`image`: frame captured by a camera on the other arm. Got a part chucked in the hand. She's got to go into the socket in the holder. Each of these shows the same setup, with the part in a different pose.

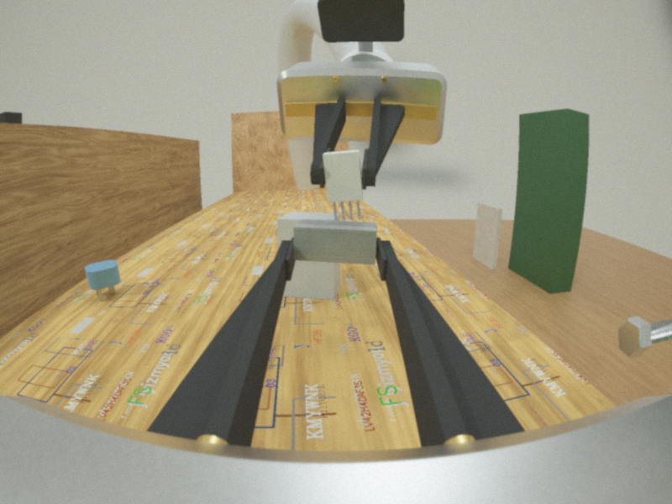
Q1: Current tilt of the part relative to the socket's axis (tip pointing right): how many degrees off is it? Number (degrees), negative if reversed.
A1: 7
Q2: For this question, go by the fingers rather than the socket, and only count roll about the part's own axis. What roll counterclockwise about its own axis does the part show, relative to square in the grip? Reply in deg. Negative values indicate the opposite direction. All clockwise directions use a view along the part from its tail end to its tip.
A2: 0
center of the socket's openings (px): [336, 222]

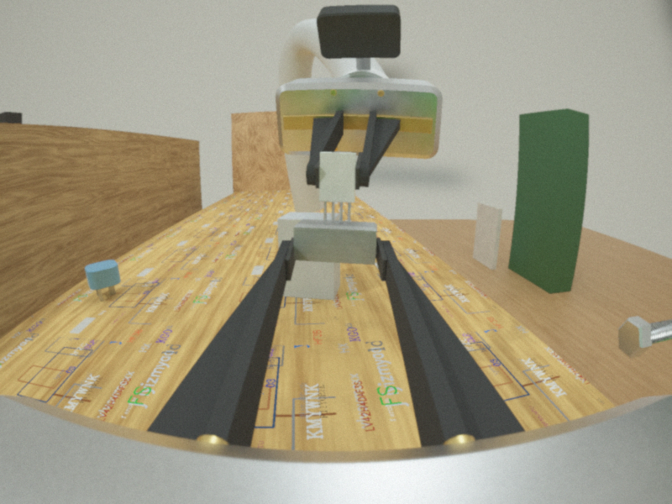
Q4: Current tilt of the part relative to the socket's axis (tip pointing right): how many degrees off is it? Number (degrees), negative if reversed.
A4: 0
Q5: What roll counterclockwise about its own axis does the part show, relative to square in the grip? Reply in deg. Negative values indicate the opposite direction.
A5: 0
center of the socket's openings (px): [336, 222]

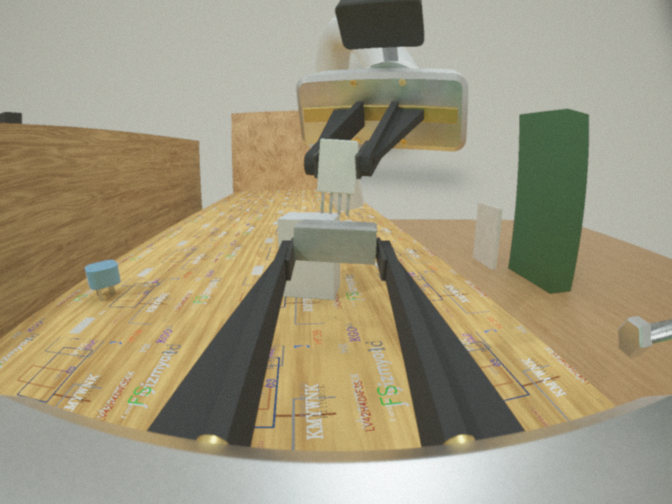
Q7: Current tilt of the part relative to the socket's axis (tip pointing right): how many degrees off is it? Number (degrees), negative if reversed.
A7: -3
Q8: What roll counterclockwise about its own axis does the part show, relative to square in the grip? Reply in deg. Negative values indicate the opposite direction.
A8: 11
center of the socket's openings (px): [336, 222]

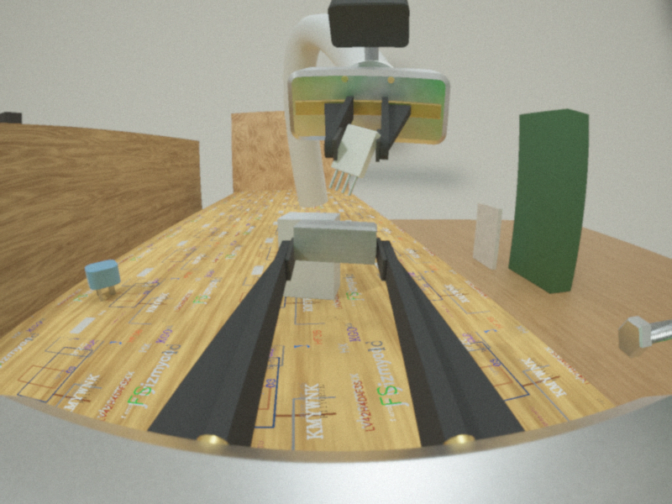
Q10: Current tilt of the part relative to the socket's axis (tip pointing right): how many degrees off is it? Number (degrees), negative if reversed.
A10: -20
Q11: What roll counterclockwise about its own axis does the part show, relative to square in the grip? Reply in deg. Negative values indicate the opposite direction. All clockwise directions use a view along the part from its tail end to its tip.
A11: -24
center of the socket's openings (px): [336, 222]

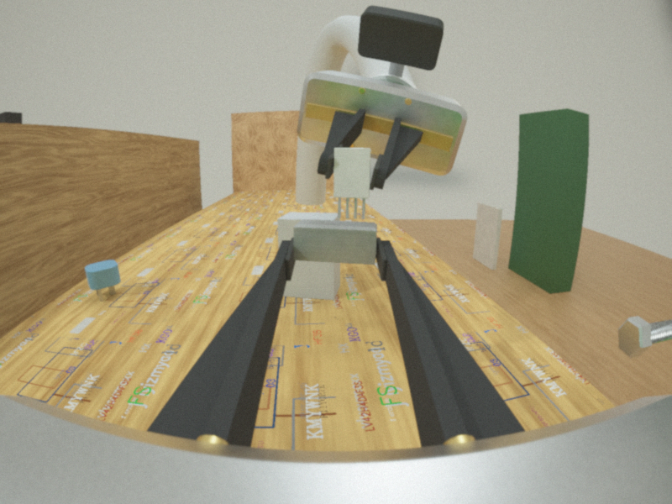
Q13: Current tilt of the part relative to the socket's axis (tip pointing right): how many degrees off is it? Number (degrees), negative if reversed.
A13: 0
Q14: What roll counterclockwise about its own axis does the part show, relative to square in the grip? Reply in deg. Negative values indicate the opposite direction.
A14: 1
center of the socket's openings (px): [336, 222]

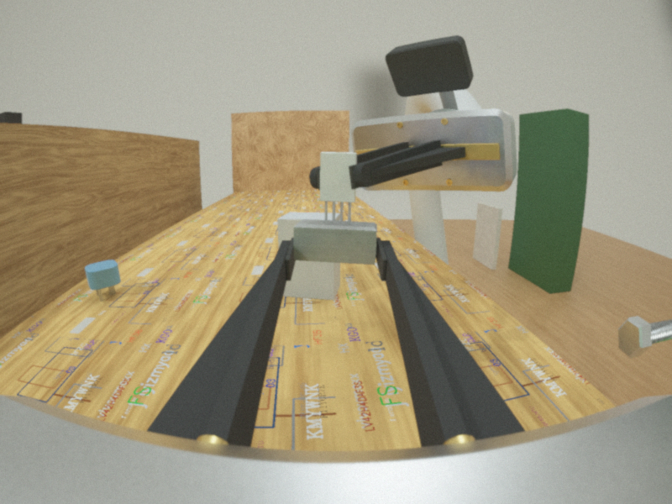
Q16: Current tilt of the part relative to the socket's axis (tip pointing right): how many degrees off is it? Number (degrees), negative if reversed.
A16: 0
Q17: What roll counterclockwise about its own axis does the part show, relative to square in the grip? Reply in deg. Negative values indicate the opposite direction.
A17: 24
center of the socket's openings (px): [336, 222]
